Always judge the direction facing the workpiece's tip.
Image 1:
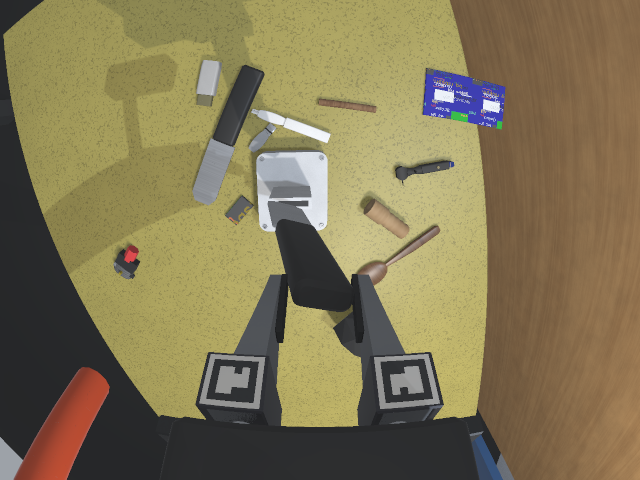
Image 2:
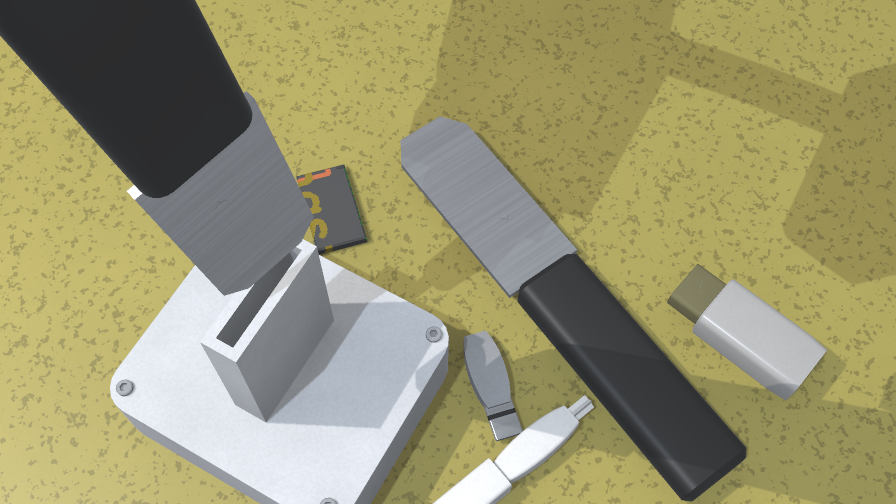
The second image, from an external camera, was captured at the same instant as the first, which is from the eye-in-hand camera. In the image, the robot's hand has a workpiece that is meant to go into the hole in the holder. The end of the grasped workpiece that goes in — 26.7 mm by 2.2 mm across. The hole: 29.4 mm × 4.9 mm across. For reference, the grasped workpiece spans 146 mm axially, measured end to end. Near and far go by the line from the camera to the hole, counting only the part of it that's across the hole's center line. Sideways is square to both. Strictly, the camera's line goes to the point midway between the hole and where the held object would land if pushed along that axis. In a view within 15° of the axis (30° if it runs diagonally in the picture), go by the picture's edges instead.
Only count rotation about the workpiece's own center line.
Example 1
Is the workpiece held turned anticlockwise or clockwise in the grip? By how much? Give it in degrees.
anticlockwise, 17 deg
